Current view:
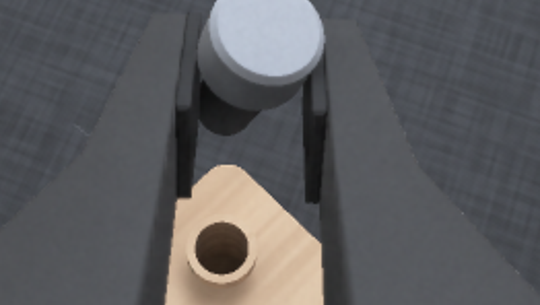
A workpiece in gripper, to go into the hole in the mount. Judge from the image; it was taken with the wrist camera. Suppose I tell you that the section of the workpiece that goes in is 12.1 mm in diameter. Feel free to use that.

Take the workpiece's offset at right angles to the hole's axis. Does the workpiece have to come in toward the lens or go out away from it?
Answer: in
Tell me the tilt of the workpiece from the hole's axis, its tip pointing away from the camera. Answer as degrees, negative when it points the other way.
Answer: +1
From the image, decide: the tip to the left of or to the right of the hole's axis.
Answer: Right
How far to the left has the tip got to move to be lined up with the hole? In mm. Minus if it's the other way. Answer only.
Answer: +1
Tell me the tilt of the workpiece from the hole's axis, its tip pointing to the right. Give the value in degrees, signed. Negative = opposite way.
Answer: -13
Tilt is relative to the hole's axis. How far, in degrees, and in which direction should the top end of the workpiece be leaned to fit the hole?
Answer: 13° to the left
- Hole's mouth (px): (221, 248)
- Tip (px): (224, 109)
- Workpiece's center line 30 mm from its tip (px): (267, 30)
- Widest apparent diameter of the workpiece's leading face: 57 px
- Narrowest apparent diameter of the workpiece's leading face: 51 px
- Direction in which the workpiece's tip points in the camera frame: [-0.23, 0.41, 0.88]
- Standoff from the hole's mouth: 82 mm
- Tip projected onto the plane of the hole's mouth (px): (227, 241)
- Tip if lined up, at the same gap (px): (215, 118)
